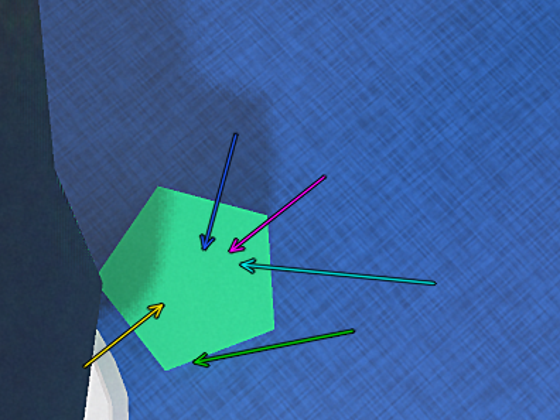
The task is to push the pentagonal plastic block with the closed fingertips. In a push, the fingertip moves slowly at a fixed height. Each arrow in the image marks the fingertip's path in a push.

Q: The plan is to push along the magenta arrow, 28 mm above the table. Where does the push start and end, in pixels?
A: From (324, 176) to (230, 251)

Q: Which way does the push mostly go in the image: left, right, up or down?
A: left

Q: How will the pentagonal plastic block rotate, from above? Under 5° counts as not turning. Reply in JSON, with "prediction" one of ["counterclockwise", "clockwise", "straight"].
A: {"prediction": "straight"}
